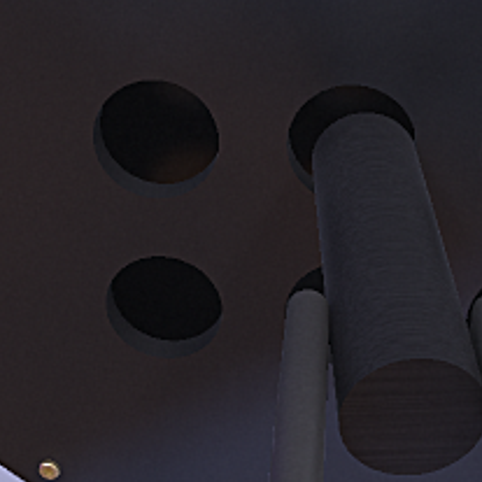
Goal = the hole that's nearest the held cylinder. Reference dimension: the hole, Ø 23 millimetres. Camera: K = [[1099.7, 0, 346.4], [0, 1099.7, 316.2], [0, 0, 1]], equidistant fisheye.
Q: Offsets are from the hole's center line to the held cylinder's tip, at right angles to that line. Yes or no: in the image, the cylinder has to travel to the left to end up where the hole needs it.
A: Yes
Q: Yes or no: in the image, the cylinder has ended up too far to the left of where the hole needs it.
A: No
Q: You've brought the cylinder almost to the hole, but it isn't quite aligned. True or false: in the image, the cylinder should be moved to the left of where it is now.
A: True
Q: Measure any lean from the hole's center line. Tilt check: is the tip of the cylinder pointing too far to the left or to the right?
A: left
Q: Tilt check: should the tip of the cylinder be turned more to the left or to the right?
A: right
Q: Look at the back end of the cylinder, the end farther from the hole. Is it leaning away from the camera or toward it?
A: Away
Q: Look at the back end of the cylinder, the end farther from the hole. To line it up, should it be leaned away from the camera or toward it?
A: Toward it
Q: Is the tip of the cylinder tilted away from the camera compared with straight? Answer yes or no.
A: no
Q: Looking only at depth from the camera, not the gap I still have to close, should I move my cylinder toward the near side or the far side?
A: Toward the near side.
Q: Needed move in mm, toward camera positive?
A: 1 mm
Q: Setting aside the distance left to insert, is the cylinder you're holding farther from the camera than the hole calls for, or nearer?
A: Farther
